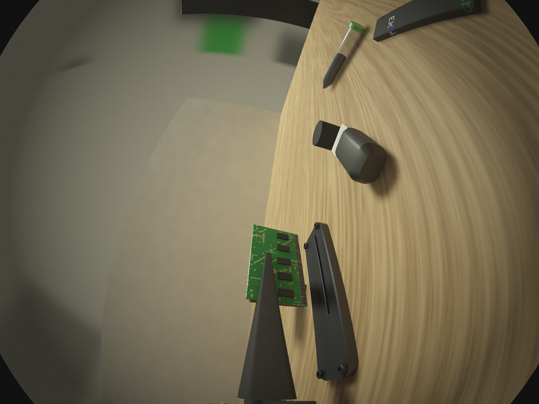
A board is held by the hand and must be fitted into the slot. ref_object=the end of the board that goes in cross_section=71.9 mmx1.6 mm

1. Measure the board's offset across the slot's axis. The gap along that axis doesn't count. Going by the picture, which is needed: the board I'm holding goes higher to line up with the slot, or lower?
lower

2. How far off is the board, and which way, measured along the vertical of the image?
1.5 mm toward the top

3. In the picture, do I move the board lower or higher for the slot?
Move it lower in the picture.

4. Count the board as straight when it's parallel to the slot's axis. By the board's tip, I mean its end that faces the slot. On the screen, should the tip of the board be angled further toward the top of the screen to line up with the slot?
Yes

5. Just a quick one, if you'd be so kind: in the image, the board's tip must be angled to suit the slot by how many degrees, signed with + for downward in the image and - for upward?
-2°

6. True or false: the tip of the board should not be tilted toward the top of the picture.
False

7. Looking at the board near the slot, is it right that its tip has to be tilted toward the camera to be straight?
Yes

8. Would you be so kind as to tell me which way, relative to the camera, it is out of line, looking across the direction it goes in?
Away from the camera

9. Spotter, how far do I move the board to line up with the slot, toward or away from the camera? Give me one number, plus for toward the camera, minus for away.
+8.6 mm

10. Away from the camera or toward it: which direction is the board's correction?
Toward the camera.

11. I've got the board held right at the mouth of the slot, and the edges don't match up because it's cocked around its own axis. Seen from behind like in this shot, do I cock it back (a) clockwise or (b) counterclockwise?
a
